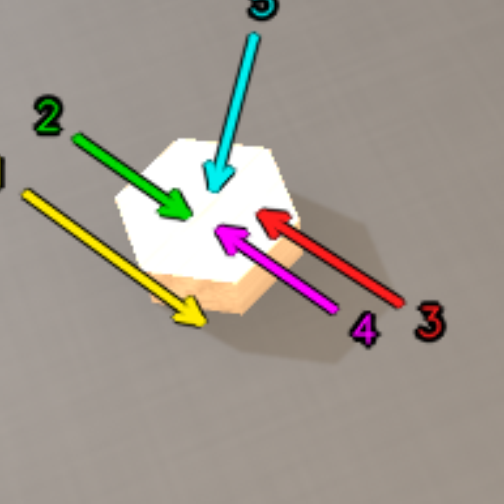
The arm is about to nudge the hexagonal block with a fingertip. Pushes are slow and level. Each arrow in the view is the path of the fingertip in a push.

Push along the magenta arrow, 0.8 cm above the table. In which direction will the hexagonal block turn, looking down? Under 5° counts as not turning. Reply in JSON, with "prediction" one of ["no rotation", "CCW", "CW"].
{"prediction": "no rotation"}
